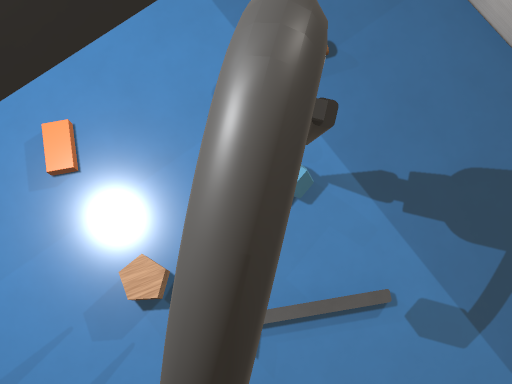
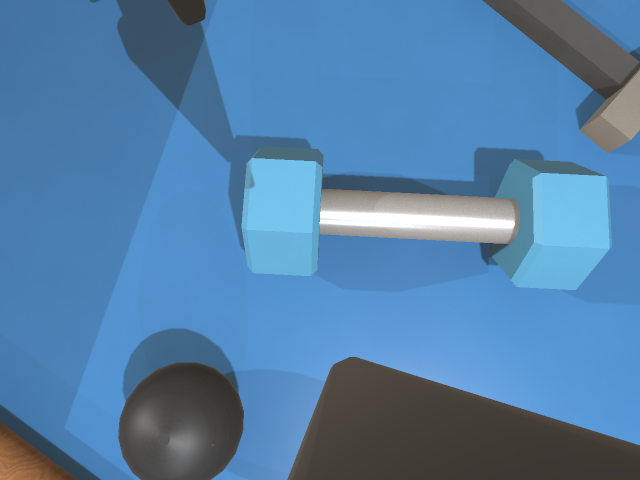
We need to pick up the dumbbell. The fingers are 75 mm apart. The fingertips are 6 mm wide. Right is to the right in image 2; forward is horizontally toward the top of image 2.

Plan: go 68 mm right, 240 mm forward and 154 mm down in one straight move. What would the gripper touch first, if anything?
Nothing
